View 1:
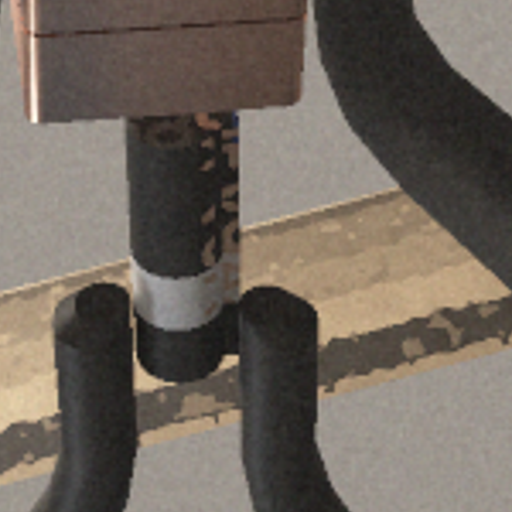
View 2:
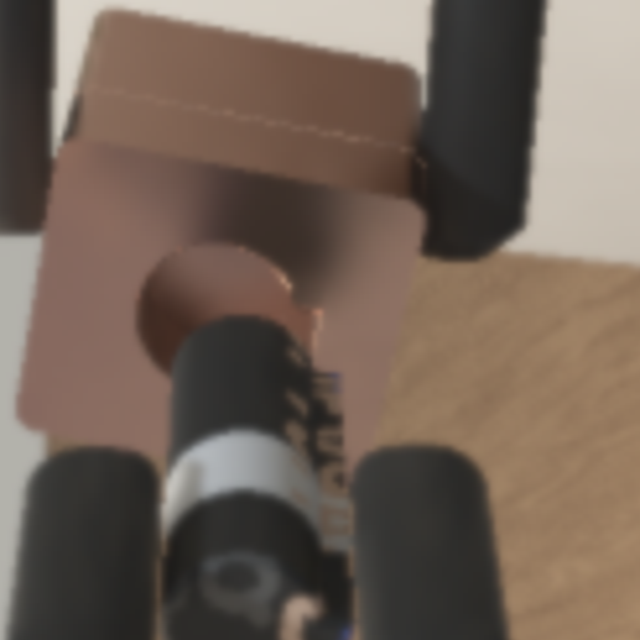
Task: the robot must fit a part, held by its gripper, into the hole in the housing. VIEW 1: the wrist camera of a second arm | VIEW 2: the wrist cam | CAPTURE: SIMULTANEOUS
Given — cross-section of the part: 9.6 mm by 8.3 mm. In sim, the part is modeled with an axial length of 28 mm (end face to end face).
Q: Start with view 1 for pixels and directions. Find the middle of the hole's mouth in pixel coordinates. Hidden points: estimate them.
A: [150, 44]

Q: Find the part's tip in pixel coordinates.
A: [173, 113]

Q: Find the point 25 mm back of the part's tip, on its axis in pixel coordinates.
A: [179, 329]

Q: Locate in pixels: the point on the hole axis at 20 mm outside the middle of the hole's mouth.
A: [147, 230]

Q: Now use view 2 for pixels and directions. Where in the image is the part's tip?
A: [242, 376]

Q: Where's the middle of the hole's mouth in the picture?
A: [215, 318]

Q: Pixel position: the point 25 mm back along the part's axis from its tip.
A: [242, 598]

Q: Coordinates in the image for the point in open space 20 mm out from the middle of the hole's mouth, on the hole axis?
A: [195, 472]

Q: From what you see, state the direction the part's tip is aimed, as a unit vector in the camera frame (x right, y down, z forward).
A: [0.02, -0.50, 0.87]

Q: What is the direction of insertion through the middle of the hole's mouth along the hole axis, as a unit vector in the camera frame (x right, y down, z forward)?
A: [0.06, -0.48, 0.87]

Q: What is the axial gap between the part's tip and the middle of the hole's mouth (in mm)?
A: 7.3 mm

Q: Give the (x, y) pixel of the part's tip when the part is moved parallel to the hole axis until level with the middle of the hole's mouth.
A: [248, 324]

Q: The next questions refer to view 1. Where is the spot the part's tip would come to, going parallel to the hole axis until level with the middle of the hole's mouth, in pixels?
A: [174, 43]

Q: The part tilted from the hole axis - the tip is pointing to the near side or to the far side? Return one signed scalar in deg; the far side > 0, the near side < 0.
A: -1

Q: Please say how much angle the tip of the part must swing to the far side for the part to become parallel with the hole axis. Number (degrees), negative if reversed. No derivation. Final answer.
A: 1

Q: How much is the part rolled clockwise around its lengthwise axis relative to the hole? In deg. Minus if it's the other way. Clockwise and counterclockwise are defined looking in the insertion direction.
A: -4

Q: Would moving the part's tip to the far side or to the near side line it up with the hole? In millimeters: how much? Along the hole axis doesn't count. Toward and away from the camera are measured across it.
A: near side, 0.2 mm

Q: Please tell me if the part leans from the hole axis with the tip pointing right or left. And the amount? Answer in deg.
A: left, 3°

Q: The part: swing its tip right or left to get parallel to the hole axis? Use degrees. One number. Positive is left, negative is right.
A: -3

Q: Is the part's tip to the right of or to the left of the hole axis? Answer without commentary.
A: right

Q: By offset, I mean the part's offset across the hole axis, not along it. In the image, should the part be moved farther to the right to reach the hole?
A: No
